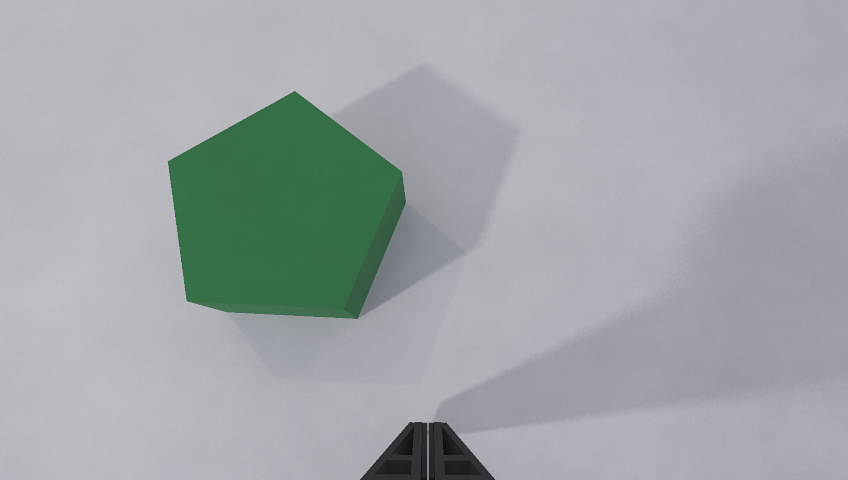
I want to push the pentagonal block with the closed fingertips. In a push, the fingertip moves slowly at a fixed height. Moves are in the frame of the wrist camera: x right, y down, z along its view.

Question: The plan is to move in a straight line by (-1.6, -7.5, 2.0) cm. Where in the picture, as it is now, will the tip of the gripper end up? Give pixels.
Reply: (381, 194)

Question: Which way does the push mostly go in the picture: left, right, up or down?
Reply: up

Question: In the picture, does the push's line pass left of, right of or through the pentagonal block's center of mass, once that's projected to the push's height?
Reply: Right of it

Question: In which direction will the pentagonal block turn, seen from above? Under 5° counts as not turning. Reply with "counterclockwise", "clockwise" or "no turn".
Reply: counterclockwise

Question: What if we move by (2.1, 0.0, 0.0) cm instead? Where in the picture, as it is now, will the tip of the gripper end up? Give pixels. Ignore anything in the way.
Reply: (496, 433)
